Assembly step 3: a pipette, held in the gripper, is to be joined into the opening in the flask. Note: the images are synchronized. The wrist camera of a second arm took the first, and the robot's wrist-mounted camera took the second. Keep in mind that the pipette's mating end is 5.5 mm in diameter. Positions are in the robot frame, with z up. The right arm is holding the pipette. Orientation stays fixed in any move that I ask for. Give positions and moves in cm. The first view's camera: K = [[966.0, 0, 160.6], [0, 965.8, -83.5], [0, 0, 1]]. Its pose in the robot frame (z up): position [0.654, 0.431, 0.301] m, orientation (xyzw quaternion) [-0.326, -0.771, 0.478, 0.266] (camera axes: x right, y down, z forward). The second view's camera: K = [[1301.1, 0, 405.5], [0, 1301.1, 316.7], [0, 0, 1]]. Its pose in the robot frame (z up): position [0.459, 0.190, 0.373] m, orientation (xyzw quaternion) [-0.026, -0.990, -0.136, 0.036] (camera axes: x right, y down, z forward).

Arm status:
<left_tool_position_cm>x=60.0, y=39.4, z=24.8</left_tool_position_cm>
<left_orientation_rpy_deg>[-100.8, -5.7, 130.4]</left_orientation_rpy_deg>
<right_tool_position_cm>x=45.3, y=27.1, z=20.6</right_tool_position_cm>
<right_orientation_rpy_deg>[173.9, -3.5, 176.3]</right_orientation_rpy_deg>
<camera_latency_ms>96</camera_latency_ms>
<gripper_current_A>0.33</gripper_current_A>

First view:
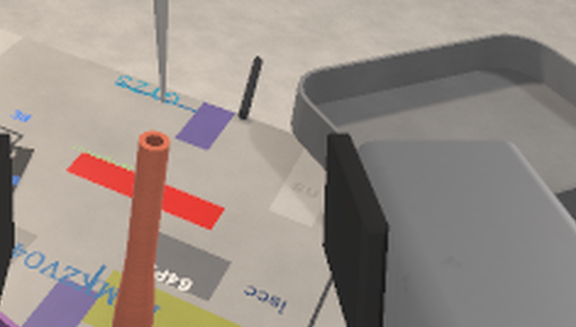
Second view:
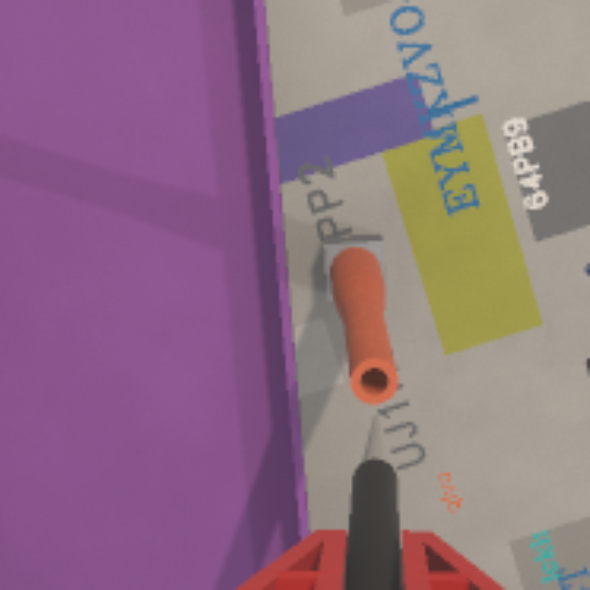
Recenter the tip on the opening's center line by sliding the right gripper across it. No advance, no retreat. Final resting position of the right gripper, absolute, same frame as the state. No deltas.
x=45.2, y=26.9, z=20.6
